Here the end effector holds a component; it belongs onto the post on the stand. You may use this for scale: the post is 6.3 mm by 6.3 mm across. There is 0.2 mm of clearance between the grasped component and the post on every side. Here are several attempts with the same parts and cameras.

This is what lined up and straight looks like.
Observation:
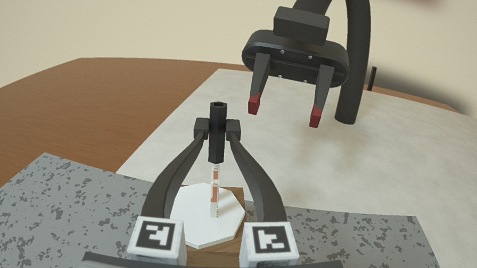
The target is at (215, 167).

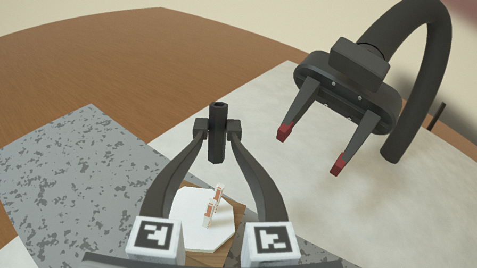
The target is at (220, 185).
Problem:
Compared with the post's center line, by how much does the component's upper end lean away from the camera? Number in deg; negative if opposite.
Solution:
8
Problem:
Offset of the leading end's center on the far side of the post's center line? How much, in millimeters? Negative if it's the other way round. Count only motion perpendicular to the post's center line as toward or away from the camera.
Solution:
3.1
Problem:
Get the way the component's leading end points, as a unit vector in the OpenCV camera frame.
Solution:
[-0.08, 0.89, 0.45]
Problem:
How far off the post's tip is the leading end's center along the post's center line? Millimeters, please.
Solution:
25.7 mm

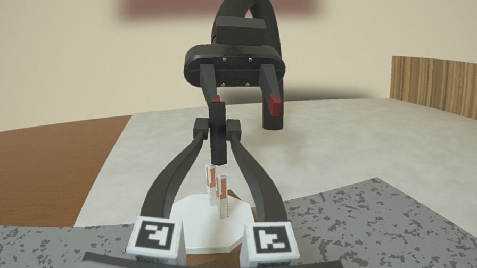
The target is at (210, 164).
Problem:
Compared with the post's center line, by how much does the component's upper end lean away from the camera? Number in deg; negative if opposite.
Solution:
0
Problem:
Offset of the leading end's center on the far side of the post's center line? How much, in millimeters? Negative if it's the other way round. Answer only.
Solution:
3.2
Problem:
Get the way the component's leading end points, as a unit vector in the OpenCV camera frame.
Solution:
[0.02, 0.96, 0.28]
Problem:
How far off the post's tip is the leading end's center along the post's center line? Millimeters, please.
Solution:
0.2 mm

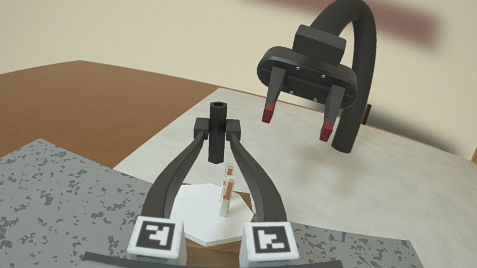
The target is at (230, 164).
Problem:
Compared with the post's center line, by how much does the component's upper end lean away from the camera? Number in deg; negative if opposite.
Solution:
-6
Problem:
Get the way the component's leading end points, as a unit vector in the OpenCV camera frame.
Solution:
[-0.08, 0.89, 0.45]
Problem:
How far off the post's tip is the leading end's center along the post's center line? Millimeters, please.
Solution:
1.9 mm

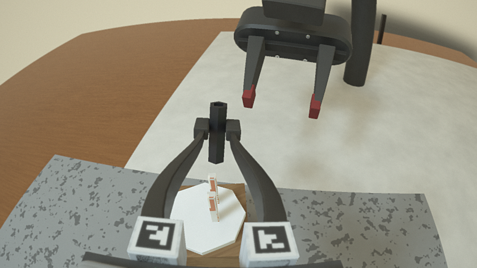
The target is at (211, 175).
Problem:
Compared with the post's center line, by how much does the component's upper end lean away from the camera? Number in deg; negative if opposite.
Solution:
10
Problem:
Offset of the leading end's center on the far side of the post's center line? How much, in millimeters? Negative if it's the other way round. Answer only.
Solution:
5.0
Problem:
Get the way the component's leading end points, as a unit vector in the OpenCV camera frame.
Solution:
[-0.08, 0.89, 0.45]
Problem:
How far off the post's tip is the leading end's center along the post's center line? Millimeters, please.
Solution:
13.0 mm

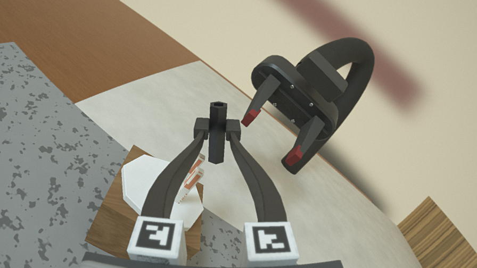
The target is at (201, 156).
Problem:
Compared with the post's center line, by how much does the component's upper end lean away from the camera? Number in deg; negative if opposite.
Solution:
-12
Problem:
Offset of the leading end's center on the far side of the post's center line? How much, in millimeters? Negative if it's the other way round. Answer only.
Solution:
3.4
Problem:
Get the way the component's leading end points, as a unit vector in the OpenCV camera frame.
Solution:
[-0.08, 0.89, 0.45]
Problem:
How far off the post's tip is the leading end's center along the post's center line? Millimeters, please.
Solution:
4.0 mm
